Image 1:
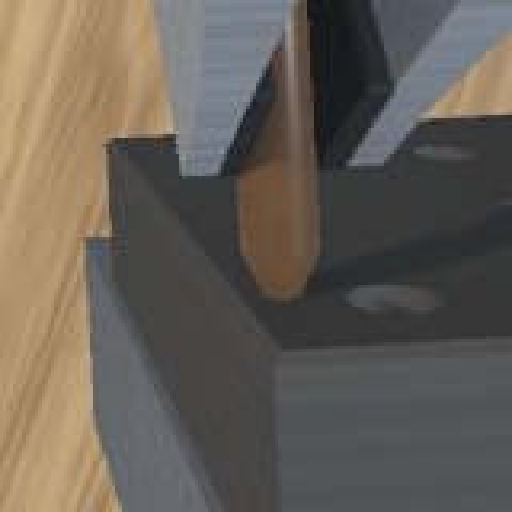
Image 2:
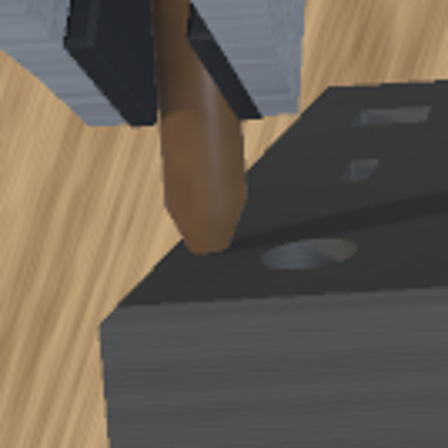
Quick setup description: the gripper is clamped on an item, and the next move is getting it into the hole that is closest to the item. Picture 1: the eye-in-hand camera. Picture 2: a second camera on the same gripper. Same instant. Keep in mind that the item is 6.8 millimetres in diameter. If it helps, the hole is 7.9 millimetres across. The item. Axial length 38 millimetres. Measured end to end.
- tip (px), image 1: (282, 293)
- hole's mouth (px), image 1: (393, 298)
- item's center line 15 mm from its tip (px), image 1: (273, 125)
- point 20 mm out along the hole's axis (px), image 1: (385, 69)
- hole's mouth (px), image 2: (309, 253)
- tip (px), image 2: (209, 248)
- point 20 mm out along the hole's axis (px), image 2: (291, 15)
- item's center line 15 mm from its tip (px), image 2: (197, 73)
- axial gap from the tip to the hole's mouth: 0 mm
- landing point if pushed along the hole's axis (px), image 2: (209, 250)
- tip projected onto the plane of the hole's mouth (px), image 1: (282, 296)
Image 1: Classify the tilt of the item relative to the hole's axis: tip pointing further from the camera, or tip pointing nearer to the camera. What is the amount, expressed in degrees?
nearer, 2°
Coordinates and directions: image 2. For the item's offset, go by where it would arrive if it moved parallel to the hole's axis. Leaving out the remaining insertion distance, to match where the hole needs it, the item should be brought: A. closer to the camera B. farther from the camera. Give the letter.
A
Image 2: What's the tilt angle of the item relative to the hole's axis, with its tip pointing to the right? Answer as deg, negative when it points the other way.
-1
